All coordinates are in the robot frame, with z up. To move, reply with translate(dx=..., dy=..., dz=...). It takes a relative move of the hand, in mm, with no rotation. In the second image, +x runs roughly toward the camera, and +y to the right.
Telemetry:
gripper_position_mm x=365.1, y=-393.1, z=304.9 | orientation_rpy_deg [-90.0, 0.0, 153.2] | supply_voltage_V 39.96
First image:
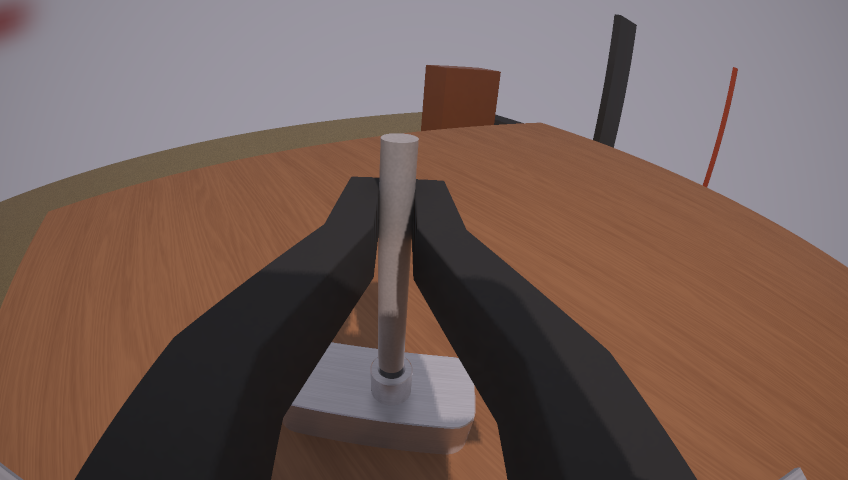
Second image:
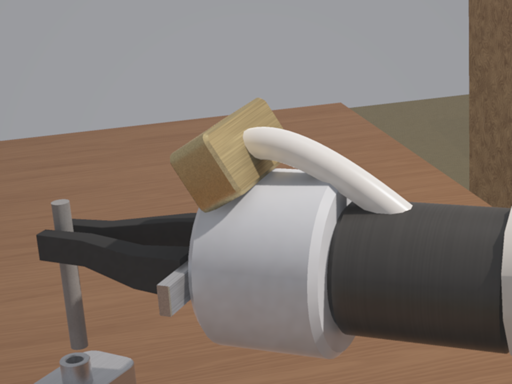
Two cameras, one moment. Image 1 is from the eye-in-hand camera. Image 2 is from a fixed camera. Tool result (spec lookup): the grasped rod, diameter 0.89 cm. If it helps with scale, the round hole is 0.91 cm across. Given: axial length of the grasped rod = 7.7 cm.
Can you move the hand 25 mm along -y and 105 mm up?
translate(dx=0.0, dy=-25.0, dz=105.0)
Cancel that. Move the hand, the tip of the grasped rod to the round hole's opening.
translate(dx=-2.0, dy=-3.7, dz=-8.0)
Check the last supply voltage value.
39.96 V
